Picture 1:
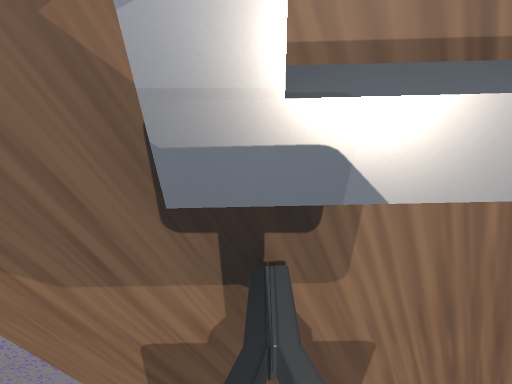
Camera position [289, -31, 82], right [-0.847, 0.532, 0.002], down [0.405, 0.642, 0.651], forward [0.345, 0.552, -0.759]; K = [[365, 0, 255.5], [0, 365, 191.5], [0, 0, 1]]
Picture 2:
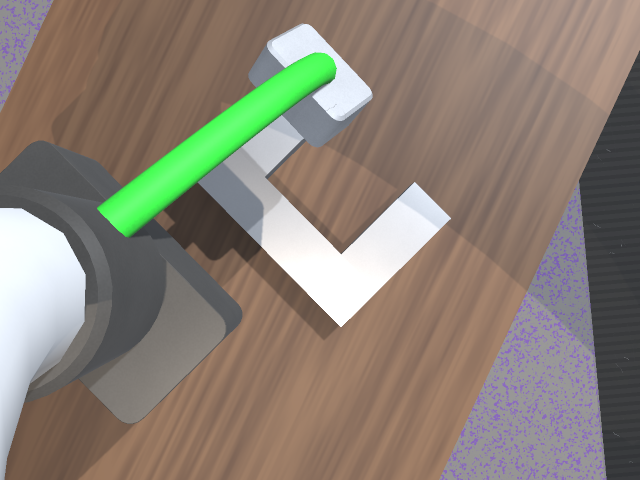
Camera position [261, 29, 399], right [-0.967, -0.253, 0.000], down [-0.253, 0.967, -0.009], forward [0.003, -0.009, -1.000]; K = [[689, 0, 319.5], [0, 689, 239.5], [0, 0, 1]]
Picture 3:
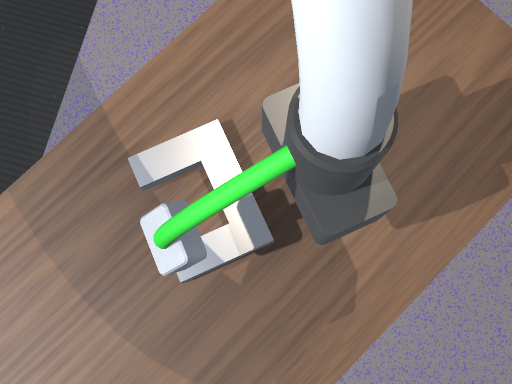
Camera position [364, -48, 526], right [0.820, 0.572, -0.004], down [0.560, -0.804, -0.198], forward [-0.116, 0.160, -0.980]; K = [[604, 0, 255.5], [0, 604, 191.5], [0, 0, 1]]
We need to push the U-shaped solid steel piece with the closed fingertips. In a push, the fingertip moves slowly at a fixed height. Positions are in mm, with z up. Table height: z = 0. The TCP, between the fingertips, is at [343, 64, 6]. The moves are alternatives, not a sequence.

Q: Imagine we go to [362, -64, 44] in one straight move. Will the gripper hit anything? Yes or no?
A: No

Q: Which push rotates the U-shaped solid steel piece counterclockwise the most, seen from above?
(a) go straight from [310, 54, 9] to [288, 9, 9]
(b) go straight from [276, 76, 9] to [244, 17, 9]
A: (b)

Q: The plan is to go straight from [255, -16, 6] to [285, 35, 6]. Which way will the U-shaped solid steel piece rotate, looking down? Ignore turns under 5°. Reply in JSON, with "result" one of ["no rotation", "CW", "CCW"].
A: {"result": "no rotation"}
